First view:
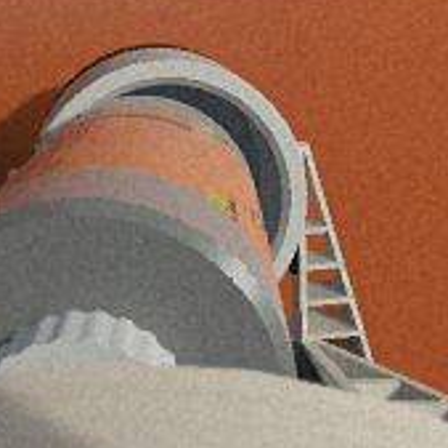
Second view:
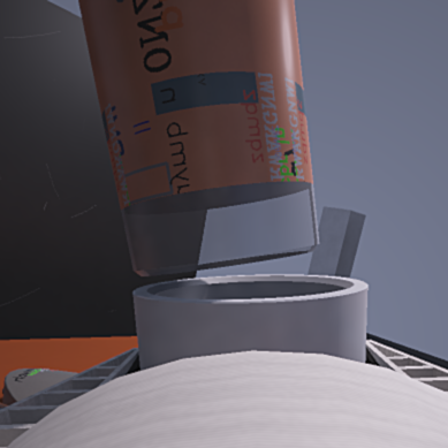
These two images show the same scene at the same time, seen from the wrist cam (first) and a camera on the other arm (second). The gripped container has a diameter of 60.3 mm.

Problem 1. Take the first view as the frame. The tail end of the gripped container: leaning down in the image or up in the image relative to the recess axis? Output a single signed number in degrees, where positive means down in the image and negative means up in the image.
0
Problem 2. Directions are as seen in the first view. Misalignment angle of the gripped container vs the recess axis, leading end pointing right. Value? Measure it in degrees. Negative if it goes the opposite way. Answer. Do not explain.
6
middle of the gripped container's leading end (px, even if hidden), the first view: (141, 213)
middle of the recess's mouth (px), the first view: (166, 207)
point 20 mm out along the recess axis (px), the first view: (172, 224)
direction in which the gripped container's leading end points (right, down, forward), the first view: [0.09, -0.37, 0.93]
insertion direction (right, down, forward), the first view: [-0.02, -0.38, 0.93]
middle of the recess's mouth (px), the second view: (250, 284)
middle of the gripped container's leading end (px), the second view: (227, 262)
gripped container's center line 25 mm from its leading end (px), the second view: (215, 182)
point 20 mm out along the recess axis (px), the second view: (248, 222)
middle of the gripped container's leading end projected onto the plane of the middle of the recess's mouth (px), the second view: (228, 285)
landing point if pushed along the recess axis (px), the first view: (139, 207)
